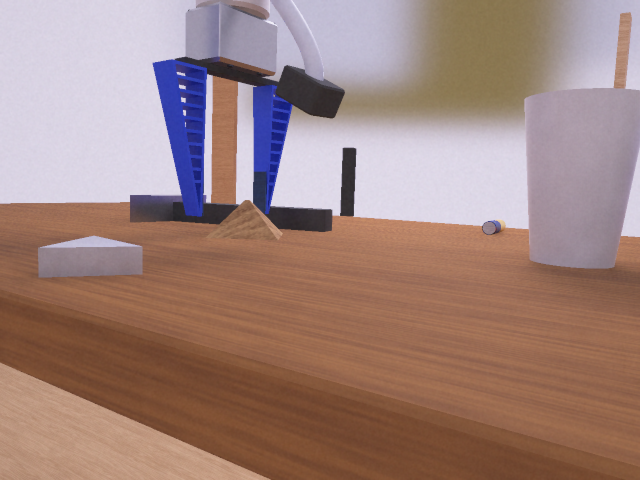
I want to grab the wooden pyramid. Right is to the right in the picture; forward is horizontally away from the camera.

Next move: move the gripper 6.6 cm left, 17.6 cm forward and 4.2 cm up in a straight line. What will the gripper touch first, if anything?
Nothing
